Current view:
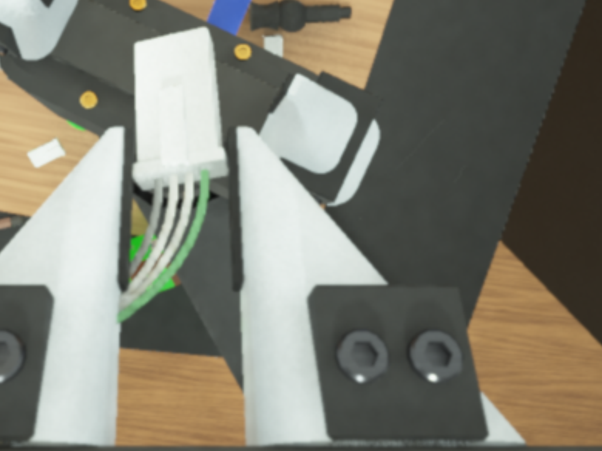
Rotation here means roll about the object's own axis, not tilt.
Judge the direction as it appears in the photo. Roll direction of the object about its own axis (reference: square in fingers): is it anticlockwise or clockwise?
anticlockwise

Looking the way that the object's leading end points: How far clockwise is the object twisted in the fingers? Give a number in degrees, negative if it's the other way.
-16

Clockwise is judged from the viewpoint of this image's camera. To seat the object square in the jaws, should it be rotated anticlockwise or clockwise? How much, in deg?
16° clockwise
